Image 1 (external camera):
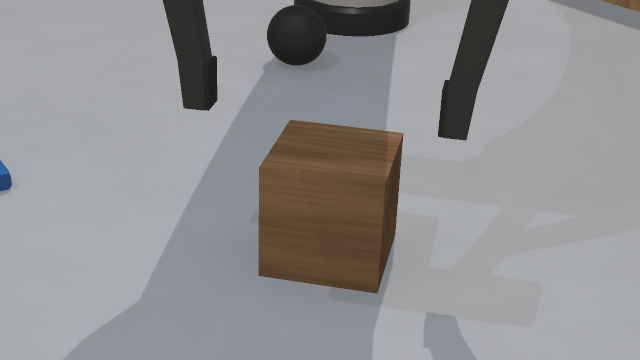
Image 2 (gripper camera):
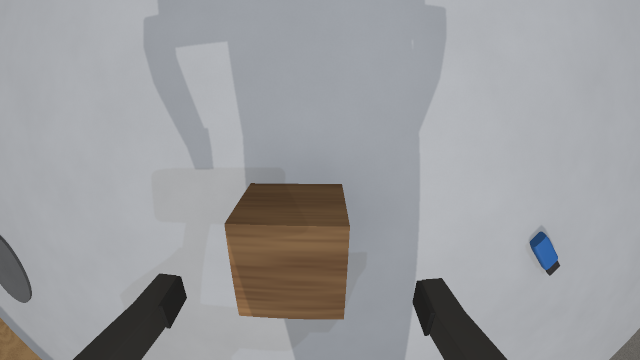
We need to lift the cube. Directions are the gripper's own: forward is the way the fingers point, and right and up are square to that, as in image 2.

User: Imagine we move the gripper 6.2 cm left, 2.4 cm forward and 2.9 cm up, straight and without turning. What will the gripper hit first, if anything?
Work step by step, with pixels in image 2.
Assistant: Path of the gripper's tip: (296, 294) to (163, 200)
Height above the table: 6.5 cm to 4.1 cm
After 4.5 cm, a finger hits the cube at (319, 226).
Answer: The cube

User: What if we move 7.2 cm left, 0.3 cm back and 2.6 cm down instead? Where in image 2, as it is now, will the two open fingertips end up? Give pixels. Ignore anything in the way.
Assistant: (81, 310) and (240, 339)

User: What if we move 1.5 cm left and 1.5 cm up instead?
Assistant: (144, 253) and (380, 261)

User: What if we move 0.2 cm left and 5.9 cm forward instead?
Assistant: (218, 224) and (383, 226)

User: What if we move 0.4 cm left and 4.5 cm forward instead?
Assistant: (208, 235) and (384, 237)

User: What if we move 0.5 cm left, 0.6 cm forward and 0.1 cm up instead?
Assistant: (179, 276) and (399, 281)

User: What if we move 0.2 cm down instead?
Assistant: (185, 291) and (413, 295)

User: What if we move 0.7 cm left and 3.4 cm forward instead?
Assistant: (196, 245) and (382, 248)
